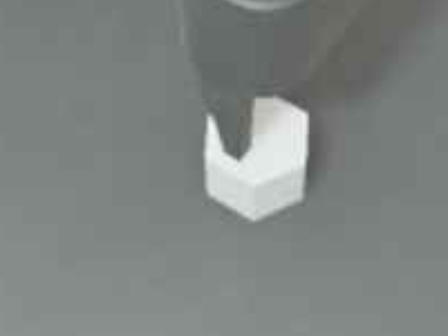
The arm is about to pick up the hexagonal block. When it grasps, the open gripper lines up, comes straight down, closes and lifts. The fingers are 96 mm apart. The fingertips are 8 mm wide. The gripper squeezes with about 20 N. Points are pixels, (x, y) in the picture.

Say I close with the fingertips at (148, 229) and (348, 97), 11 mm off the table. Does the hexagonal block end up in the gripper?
Yes.
